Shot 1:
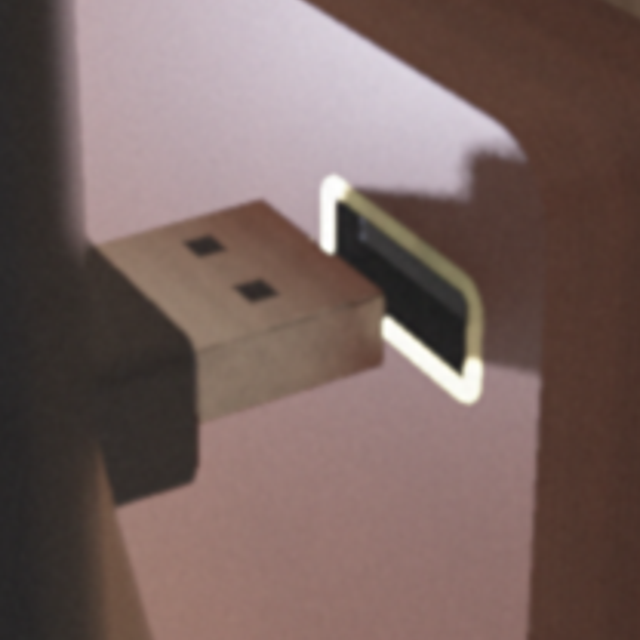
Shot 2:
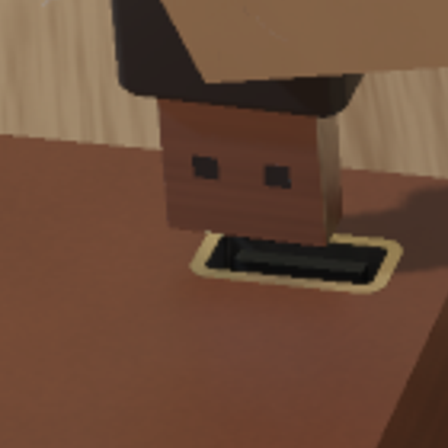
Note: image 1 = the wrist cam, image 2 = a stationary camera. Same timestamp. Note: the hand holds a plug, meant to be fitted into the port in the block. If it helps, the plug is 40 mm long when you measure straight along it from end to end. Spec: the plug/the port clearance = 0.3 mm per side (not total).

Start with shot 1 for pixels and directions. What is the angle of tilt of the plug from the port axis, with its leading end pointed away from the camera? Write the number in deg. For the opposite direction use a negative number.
1
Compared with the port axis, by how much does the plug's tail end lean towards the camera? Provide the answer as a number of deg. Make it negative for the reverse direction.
1
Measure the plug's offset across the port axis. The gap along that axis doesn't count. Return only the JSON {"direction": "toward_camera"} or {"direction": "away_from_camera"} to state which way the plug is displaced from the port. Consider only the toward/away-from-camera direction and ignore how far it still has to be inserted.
{"direction": "away_from_camera"}
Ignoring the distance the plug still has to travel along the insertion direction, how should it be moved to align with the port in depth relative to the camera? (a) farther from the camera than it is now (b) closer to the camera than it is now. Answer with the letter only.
b
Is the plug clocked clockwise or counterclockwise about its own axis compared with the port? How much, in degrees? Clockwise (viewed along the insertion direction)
0°
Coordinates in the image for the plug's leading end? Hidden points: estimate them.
[322, 277]
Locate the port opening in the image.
[397, 284]
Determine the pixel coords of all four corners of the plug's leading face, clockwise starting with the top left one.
[263, 194], [387, 292], [386, 367], [264, 265]
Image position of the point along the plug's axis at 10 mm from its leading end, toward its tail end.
[158, 326]
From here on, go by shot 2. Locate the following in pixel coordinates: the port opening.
[296, 258]
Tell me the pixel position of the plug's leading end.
[255, 223]
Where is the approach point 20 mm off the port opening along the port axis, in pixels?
[277, 12]
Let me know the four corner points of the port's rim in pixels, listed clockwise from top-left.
[223, 231], [390, 248], [371, 286], [202, 268]
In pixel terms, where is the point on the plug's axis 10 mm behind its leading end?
[247, 103]
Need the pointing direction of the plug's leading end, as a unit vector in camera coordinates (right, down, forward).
[0.03, 0.77, 0.64]
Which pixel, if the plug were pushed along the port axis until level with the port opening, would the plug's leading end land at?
[258, 256]
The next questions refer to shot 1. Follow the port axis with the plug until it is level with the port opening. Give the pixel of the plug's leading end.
[368, 265]
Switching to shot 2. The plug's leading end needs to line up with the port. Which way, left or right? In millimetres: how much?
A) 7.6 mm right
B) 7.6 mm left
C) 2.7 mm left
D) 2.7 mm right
D
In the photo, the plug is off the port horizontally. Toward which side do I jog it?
The right side
